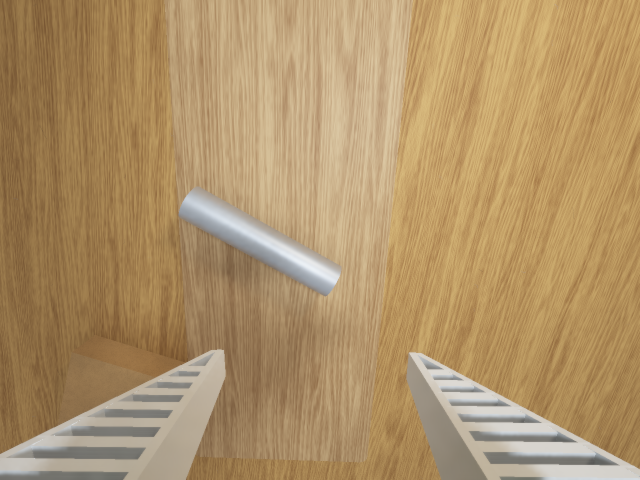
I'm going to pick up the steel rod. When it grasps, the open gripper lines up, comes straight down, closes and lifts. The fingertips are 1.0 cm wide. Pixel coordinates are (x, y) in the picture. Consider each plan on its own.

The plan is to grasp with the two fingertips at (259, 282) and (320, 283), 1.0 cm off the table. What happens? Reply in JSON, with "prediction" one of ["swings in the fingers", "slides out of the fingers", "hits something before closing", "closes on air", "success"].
{"prediction": "hits something before closing"}

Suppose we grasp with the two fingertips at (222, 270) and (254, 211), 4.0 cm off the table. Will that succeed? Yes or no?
No
